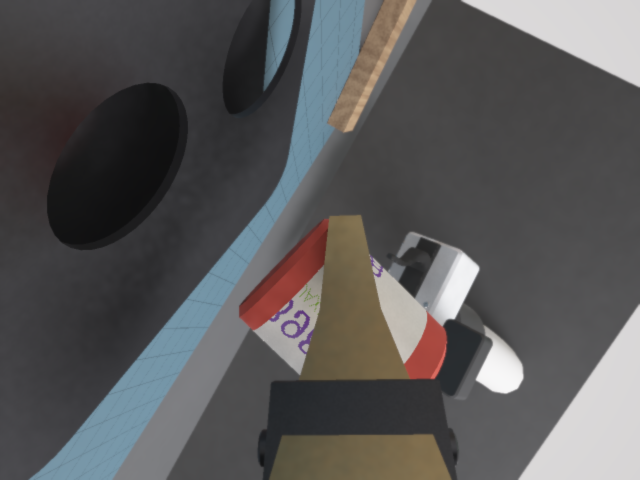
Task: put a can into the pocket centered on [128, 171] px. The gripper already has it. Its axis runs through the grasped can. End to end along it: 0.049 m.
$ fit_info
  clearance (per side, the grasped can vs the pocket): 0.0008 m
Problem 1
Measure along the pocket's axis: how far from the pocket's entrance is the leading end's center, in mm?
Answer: 33.8 mm

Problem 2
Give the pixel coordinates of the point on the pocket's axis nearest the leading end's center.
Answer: [258, 248]

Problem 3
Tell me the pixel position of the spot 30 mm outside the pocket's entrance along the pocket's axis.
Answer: [243, 239]

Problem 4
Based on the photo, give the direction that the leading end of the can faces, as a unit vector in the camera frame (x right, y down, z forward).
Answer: [-0.71, -0.70, -0.07]

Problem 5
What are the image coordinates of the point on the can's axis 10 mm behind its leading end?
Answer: [306, 286]

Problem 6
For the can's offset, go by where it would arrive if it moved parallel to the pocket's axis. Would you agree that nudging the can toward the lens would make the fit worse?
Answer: No

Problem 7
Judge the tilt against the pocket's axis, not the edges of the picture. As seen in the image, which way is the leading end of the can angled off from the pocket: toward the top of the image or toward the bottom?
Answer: top

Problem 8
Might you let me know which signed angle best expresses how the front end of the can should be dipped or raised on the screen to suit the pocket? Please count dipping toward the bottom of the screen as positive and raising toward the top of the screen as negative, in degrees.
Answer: +13°

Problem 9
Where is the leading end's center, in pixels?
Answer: [281, 262]

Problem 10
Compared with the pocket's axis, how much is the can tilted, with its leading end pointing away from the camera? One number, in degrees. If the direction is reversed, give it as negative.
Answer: -12

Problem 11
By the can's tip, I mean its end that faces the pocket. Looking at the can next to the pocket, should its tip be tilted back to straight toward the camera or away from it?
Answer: Its tip should be tilted back away from the camera.

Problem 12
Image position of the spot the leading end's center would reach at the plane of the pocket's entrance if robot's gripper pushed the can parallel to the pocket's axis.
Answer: [185, 204]

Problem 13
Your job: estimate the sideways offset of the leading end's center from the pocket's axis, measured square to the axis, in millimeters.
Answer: 33.7 mm
